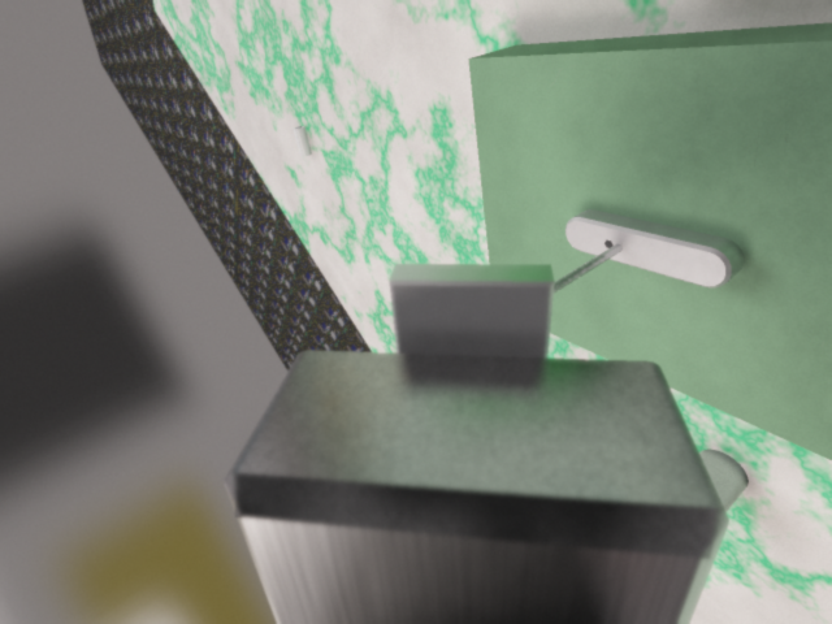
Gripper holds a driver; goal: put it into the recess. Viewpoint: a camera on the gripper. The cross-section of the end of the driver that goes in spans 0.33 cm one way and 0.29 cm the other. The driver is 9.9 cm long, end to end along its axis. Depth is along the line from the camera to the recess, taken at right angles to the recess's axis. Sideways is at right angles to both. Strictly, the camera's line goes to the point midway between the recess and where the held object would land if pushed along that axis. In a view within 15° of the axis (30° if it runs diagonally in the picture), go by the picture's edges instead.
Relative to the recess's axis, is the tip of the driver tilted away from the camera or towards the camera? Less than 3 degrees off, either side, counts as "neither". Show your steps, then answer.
If it were straight, the driver would be seen about 41° from end-on
It's seen about 42° from end-on
Its rear end leans 42 - 41 = 1° away from the camera, so its tip points towards the camera
Answer: neither
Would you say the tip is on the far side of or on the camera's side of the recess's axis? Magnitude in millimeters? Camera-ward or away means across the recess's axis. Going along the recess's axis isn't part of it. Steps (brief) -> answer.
Tip at (619, 247), recess at (608, 244)
Gap along the axis ≈ 0.2 mm
Pushed straight in, it lands at (619, 247)
Its miss has a component of 7.3 px towards the camera
Scale that way ≈ 2.21 px/mm
Offset = 7.3 / 2.21 = 3.3 mm
Answer: Camera's side, 3.3 mm
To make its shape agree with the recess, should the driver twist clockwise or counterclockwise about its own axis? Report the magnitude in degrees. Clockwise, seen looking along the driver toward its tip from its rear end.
Unclear from this view: somewhere between 6 degrees clockwise and 36 degrees counterclockwise. A closer look or another angle would help.
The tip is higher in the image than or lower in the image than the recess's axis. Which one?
Lower
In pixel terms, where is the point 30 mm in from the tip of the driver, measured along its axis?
(565, 281)
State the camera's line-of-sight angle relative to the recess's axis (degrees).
41 degrees
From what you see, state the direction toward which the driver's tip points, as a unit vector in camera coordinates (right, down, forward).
[0.79, -0.43, 0.44]
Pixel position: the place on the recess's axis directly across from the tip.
(608, 244)
